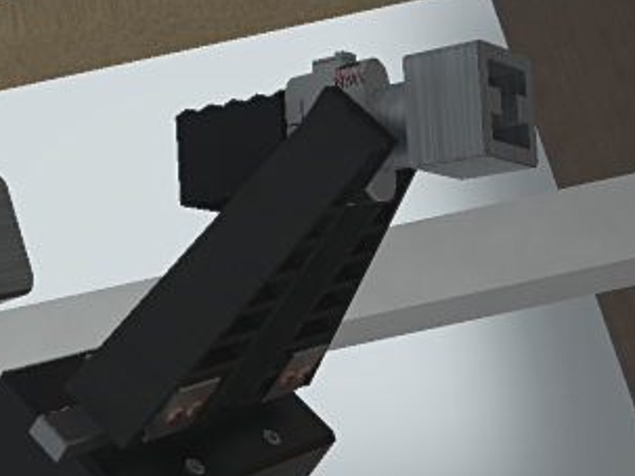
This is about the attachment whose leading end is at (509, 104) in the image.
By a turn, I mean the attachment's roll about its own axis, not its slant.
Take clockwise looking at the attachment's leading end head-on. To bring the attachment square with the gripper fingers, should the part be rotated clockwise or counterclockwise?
Counterclockwise
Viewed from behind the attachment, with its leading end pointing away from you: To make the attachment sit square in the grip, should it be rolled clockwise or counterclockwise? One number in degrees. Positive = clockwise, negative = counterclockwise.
11
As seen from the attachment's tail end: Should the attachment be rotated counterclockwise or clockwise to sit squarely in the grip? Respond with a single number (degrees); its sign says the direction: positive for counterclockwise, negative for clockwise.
-11
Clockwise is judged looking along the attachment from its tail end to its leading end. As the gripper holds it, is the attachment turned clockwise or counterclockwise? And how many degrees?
11° counterclockwise
